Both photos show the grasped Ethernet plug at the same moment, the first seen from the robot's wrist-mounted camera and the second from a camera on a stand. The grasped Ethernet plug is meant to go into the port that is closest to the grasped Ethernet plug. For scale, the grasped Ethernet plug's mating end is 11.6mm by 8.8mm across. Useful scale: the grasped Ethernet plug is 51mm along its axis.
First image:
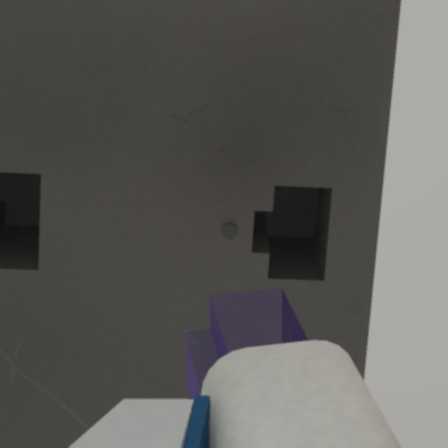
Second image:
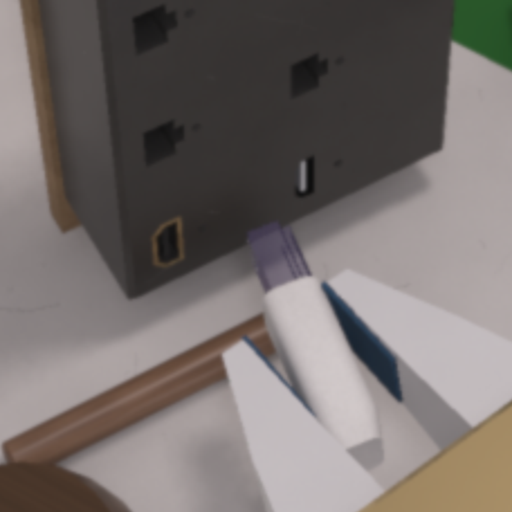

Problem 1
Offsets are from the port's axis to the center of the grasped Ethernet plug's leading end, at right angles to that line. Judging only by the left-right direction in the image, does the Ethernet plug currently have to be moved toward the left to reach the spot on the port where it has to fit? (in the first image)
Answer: No

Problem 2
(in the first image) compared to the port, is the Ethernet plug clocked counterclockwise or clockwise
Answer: counterclockwise

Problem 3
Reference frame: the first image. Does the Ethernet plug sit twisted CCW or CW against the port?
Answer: It sits twisted 4.3° CCW.

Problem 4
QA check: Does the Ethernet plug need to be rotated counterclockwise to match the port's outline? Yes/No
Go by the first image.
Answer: No

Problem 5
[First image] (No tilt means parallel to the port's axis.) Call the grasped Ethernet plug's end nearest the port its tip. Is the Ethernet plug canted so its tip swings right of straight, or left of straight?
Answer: Left

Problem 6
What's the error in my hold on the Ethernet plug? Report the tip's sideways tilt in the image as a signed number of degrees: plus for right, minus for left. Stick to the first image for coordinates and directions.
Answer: -8.6°

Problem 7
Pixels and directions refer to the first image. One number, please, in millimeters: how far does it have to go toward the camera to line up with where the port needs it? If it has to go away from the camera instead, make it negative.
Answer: -1.4 mm

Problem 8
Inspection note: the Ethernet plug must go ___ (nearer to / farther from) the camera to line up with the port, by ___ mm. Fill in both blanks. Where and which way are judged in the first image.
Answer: Farther from, 1.4 mm
